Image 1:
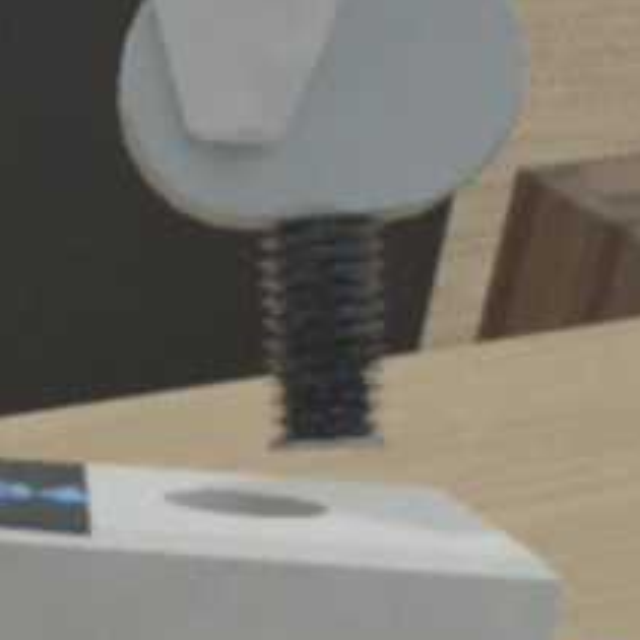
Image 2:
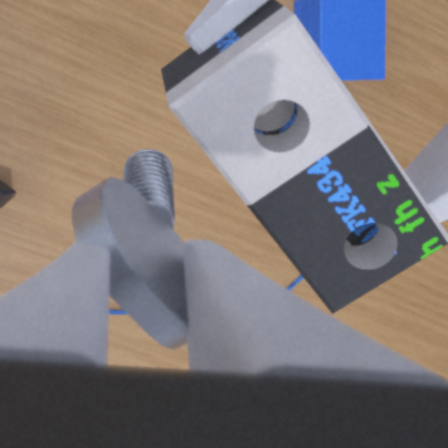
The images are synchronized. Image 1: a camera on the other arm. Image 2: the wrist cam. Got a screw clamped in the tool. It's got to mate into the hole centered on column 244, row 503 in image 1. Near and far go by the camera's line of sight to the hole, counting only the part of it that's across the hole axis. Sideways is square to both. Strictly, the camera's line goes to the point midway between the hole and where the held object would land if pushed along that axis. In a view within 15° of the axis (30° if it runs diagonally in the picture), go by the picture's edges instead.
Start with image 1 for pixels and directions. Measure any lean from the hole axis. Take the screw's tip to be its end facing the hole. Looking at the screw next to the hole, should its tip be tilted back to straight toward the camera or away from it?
Its tip should be tilted back away from the camera.
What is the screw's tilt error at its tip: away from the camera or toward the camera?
The tip is off by 7° toward the camera.
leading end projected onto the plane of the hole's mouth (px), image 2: (148, 167)
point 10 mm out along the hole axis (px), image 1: (259, 351)
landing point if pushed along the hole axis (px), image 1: (325, 460)
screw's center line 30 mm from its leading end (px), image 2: (146, 265)
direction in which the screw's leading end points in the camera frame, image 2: [0.06, -0.50, 0.86]
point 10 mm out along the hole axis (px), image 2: (293, 143)
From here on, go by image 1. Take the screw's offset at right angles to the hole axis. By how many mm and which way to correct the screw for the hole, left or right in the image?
5 mm left
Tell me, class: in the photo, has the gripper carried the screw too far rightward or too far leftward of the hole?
It has carried it too far rightward.
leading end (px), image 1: (327, 448)
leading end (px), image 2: (148, 168)
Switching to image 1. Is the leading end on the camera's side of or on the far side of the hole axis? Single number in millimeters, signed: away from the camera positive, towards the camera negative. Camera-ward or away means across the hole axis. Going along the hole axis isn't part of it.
+27
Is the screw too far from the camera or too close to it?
Too far from the camera, by 27 mm.
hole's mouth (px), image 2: (281, 126)
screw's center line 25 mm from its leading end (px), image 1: (318, 133)
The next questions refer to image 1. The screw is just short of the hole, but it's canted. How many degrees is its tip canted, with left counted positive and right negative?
-7°
